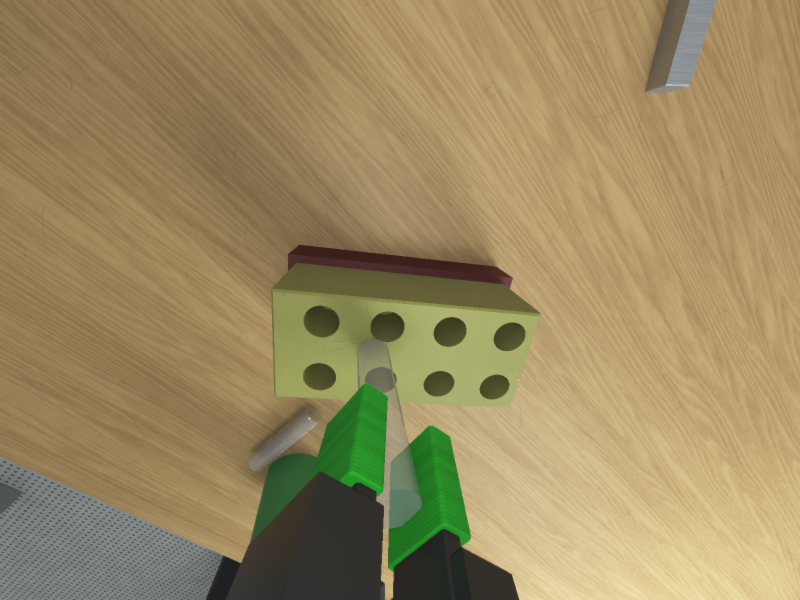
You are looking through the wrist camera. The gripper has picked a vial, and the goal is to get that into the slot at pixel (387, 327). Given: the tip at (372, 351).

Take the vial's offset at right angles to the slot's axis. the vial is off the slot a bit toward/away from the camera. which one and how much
away, 11.5 mm
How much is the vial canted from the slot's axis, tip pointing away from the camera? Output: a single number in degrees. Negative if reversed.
-1.2
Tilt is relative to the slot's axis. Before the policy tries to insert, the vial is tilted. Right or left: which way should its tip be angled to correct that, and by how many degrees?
Right, 4.4 degrees
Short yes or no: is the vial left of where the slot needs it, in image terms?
Yes
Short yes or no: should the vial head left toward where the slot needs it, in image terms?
No
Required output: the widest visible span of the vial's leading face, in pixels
28 px
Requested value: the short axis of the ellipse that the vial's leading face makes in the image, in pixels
24 px
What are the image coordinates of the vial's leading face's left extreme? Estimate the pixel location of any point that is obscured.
(358, 352)
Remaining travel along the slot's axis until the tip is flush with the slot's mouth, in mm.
3.5 mm
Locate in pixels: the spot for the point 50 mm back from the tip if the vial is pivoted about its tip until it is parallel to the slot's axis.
(371, 427)
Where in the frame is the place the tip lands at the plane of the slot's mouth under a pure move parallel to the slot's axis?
(372, 347)
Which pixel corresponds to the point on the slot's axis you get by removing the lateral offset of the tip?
(387, 330)
